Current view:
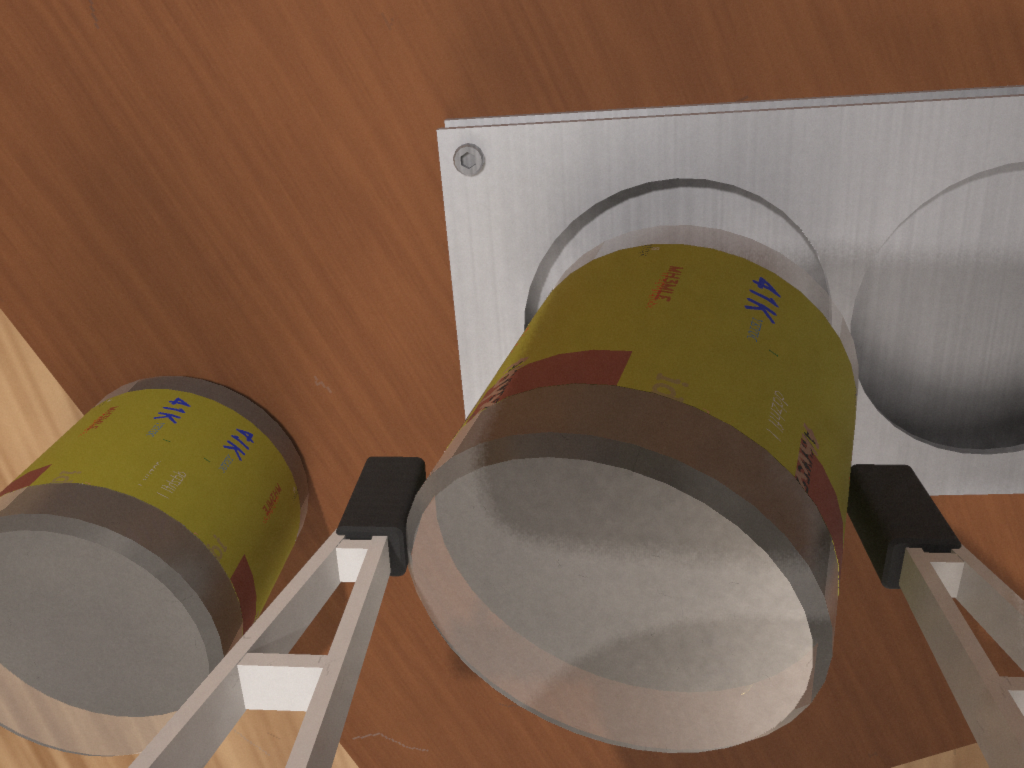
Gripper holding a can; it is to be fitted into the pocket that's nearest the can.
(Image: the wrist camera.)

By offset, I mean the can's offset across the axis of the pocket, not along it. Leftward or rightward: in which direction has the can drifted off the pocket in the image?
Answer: Rightward
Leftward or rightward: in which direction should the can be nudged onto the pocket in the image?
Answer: Leftward
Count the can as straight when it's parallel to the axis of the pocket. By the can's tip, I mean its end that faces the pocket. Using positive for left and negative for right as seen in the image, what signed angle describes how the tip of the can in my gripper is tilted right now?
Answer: -19°
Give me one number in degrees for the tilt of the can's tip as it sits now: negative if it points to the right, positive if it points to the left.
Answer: -19°
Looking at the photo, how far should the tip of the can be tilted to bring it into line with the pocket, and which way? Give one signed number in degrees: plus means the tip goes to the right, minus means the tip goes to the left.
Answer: -19°
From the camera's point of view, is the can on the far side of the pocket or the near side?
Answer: The near side
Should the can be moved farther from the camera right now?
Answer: Yes
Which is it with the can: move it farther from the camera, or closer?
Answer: Move it farther from the camera, 1 mm.
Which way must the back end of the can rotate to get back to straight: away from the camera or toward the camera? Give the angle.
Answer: Toward the camera, 5°
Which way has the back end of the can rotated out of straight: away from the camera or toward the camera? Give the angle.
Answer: Away from the camera, 5°
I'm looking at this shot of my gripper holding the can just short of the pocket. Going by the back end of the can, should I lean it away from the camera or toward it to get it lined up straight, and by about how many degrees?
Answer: Toward the camera, 5°
